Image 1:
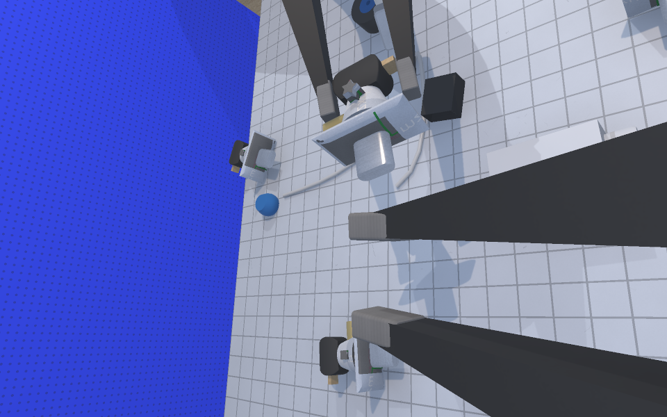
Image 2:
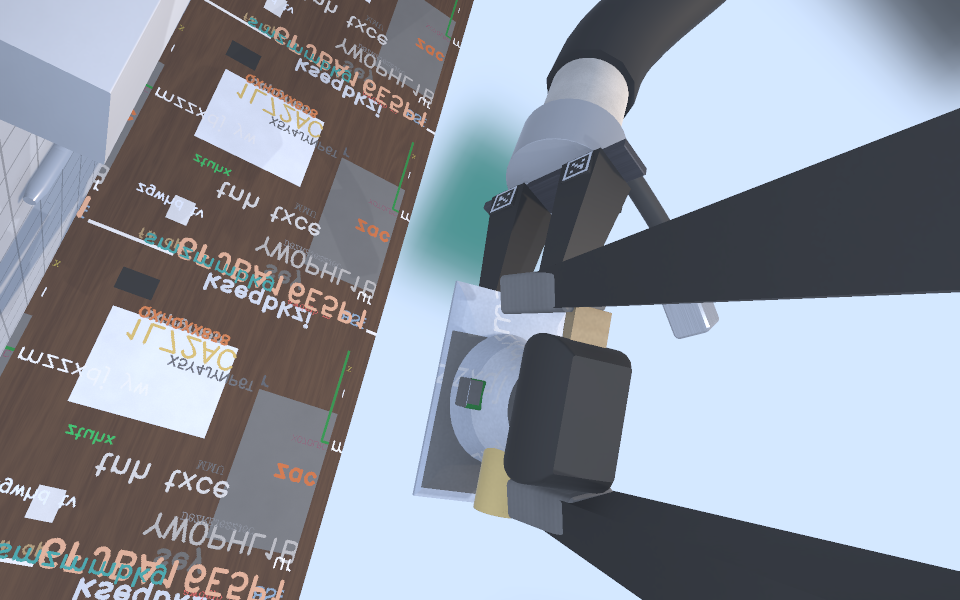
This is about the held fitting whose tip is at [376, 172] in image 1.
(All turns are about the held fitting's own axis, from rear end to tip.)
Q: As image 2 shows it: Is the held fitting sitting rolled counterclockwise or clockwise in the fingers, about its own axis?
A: Clockwise
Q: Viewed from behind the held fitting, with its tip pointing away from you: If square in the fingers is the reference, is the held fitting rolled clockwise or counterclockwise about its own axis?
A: Clockwise
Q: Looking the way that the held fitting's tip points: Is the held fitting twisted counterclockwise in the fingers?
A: No
